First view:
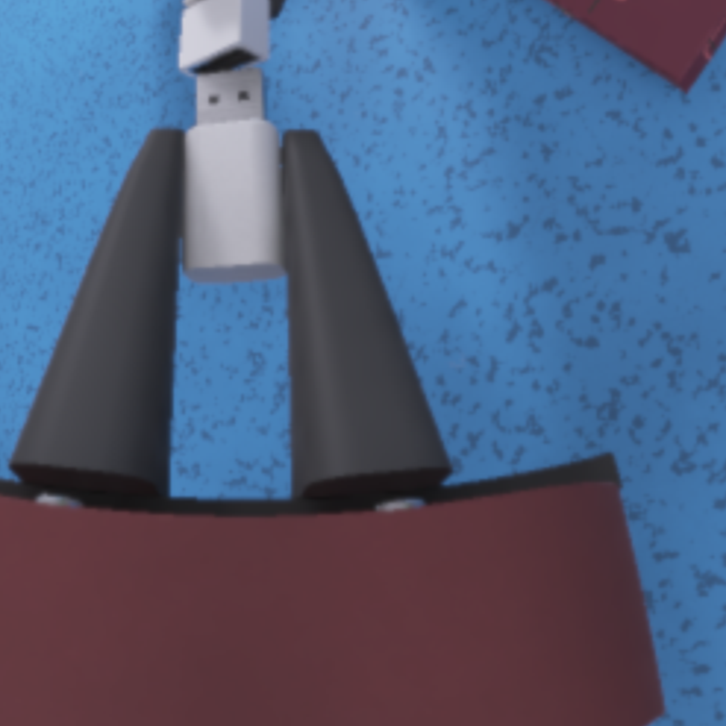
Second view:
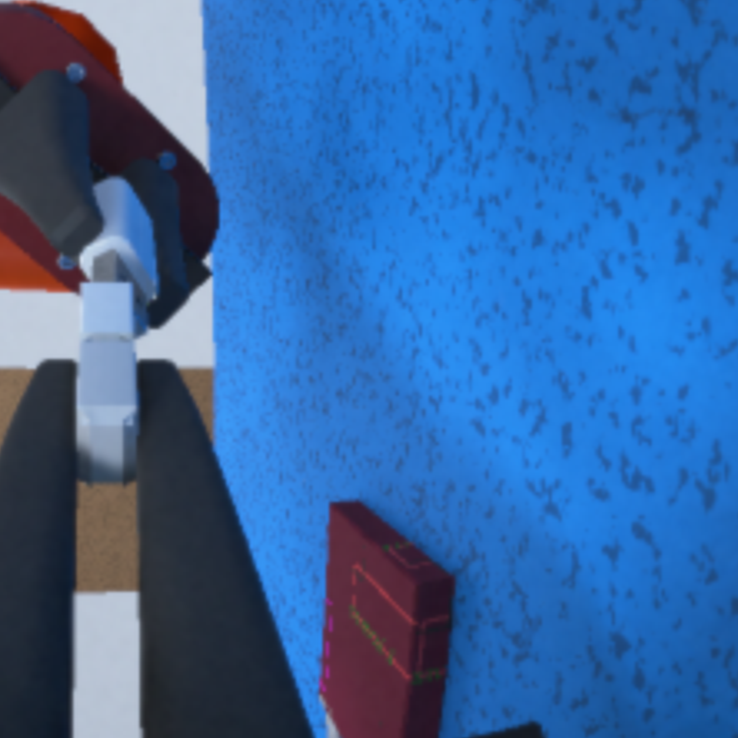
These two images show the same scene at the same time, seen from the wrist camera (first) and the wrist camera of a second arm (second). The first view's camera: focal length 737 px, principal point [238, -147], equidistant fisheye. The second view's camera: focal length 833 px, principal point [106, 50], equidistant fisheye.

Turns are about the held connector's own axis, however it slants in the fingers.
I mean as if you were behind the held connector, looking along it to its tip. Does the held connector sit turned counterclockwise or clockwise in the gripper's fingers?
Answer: Counterclockwise
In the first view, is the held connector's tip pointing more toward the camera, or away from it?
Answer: Away
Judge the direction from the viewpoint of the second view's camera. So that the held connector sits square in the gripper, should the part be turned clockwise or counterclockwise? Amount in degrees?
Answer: Counterclockwise, 14°
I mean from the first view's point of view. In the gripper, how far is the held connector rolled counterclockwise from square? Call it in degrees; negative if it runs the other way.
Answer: 14
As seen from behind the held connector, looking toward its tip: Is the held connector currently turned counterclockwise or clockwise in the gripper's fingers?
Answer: Counterclockwise
